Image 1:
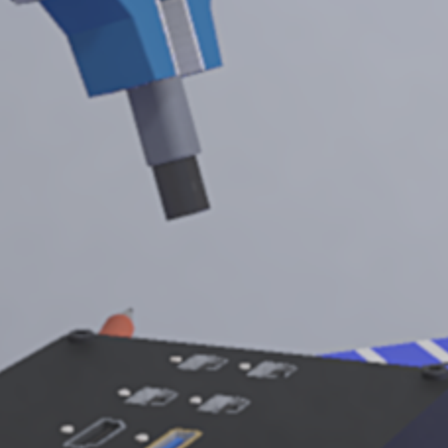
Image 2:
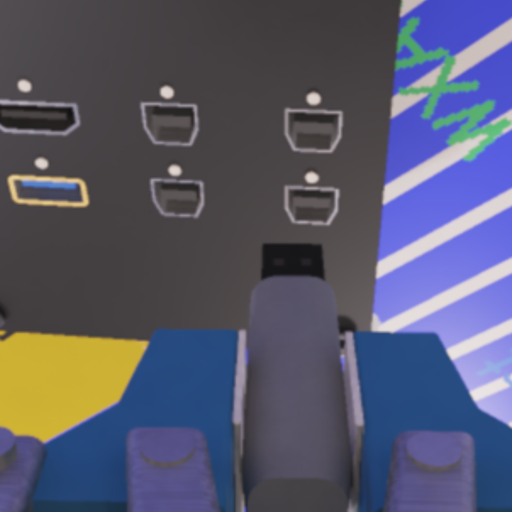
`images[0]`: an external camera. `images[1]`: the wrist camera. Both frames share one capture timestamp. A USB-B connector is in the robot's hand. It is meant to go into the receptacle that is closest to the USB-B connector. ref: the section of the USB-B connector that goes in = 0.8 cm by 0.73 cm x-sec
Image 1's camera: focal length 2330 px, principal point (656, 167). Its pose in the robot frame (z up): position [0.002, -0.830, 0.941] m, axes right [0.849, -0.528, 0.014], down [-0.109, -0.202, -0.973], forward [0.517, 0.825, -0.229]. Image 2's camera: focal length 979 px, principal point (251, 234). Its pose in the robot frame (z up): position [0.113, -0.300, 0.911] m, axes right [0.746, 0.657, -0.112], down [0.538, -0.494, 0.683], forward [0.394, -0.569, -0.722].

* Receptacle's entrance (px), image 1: (204, 363)
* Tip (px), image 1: (190, 214)
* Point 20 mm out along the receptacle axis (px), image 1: (201, 273)
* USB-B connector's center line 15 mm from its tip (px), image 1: (171, 146)
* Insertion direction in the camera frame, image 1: [-0.01, 0.97, 0.23]
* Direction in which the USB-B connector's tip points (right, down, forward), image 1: [0.26, 0.96, 0.06]
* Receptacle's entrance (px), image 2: (313, 131)
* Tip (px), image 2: (291, 266)
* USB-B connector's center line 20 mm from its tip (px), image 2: (293, 344)
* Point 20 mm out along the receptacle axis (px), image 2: (304, 213)
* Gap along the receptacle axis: 33 mm
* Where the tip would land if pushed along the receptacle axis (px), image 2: (308, 122)
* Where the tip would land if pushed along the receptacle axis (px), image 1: (195, 363)

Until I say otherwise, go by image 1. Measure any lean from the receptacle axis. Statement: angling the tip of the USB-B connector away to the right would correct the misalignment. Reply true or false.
false

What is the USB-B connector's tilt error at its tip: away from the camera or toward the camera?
The tip is off by 13° toward the camera.

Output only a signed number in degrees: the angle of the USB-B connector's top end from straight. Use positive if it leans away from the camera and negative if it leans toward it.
13

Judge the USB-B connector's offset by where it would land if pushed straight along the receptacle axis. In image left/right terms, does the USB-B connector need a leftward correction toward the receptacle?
No

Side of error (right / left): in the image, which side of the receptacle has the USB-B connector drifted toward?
Left

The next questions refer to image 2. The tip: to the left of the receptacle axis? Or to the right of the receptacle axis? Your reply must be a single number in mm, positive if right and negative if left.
-1

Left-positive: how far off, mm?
1 mm

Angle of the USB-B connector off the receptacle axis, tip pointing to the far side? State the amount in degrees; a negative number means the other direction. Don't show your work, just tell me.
18
